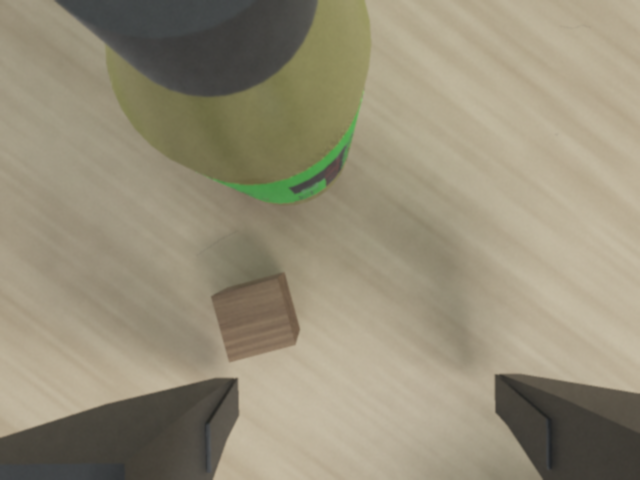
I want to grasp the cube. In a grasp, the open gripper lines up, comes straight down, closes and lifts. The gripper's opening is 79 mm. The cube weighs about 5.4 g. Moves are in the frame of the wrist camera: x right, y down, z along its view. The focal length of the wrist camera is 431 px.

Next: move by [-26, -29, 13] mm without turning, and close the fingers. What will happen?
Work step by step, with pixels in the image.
Open fingertips: [169, 298] and [400, 293]
Their height above the table: 3 mm
Way in: clear.
The fingers overlap it by 18 mm from their tips.
Width at the pads: 21 mm
Once gripped, the pads press on it head-on.
Weight: about 5.4 g
Center of mass: [258, 314], 6 mm horizontally from the middle of where it's gripped
The pads can hold that.
Answer: It's held firmly, and lifts cleanly.
